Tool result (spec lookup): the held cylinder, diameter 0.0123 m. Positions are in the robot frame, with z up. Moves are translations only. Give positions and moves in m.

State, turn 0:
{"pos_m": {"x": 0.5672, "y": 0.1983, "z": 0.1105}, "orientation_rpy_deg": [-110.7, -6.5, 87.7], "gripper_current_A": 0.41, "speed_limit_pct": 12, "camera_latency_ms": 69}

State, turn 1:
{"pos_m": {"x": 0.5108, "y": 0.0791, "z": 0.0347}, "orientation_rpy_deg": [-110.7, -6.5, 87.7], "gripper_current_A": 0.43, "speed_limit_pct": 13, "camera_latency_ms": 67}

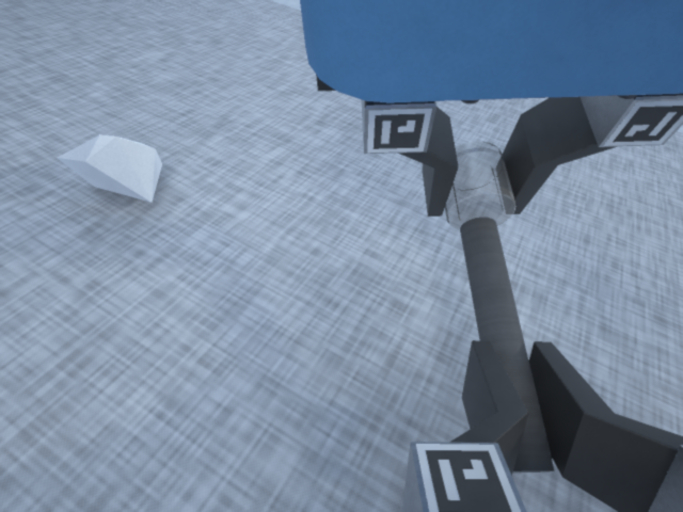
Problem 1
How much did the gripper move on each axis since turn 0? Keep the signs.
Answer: {"x": -0.0564, "y": -0.1192, "z": -0.0758}

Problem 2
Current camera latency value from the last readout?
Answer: 67 ms
